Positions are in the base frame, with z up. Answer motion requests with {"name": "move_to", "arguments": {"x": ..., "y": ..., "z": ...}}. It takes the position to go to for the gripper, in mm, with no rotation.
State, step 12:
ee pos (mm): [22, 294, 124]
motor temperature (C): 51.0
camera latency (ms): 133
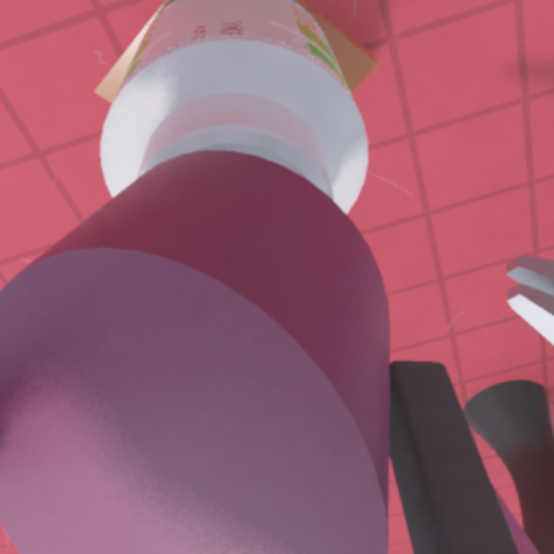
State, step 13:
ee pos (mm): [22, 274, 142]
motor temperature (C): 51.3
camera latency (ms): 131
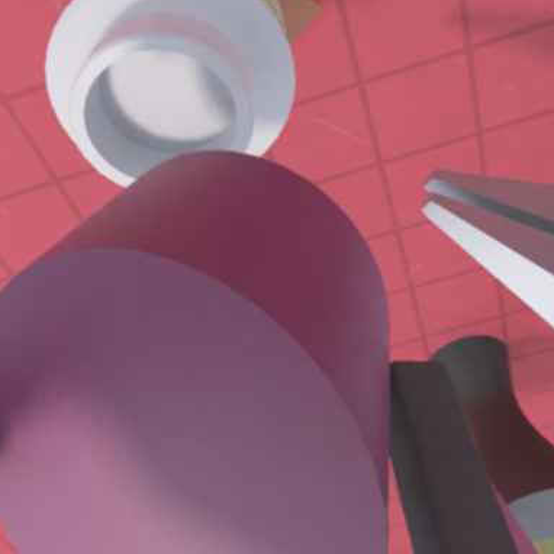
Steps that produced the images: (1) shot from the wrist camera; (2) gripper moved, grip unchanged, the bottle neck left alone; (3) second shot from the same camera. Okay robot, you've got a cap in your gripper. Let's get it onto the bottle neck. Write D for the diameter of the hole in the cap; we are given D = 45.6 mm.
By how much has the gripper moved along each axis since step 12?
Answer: [0, -20, 18]

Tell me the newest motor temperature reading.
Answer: 51.3 C

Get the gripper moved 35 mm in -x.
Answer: {"name": "move_to", "arguments": {"x": -13, "y": 274, "z": 142}}
